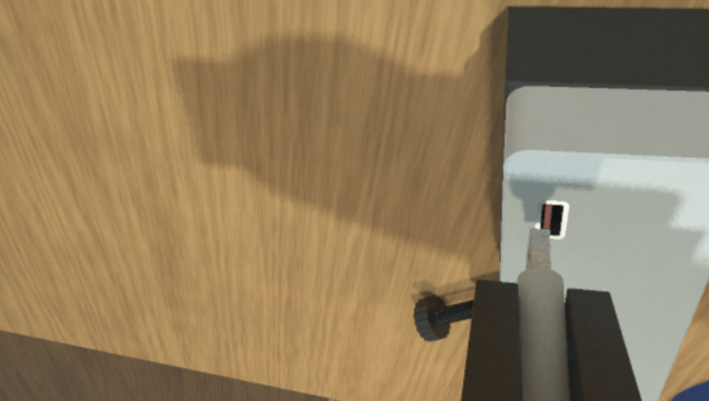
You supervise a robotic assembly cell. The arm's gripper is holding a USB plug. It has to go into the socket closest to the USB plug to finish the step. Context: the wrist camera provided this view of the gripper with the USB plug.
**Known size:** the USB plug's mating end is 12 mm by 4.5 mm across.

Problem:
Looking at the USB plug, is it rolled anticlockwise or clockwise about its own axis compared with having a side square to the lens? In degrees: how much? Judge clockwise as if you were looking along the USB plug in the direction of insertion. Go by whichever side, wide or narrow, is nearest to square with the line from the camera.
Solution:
6° clockwise
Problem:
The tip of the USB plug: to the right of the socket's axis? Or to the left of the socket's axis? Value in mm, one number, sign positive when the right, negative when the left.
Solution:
-3.4
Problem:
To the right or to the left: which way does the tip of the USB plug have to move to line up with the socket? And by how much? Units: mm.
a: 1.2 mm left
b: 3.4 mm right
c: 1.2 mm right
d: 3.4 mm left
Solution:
b
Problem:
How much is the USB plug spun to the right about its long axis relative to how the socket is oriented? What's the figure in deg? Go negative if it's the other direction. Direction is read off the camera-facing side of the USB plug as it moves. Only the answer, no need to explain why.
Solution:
+3
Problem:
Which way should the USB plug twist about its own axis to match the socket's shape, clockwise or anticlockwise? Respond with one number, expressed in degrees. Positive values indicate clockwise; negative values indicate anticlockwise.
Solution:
-3
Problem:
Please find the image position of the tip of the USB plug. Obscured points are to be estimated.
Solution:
(537, 243)
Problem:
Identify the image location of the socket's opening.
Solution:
(551, 220)
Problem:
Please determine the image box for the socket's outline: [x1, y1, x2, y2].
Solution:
[539, 203, 564, 236]
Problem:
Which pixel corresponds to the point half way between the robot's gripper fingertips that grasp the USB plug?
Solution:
(538, 320)
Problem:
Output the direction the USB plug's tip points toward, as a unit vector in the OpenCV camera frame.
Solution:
[0.13, -0.68, 0.72]
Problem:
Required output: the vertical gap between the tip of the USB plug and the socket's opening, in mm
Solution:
6.5
